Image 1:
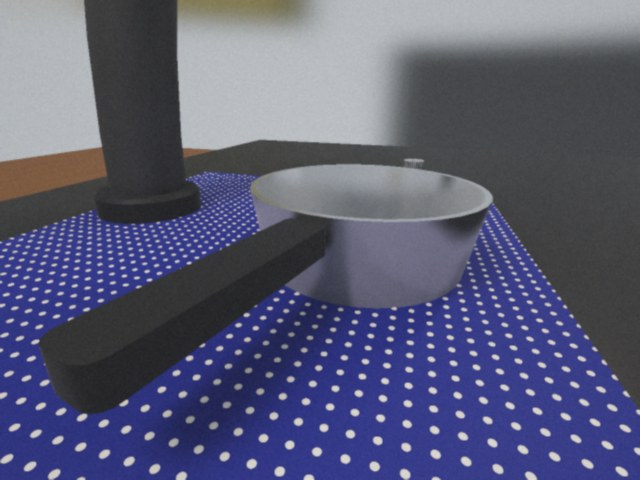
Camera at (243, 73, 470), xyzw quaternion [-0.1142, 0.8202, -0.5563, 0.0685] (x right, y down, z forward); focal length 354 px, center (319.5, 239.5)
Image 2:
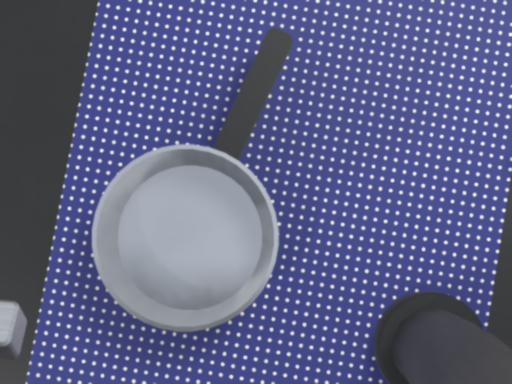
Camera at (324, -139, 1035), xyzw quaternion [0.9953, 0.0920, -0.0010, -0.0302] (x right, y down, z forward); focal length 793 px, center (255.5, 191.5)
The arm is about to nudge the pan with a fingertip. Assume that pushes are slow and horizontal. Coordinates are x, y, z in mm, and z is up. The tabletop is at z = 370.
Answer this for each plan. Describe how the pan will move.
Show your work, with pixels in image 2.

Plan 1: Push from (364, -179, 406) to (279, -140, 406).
Center of mass: (192, 229)
Path: (294, 298) to (197, 229)
Looking along the push, its line passes 2 mm right of the center of mass.
That leaves almost no lever to turn it.
Answer: It slides along with almost no turn.
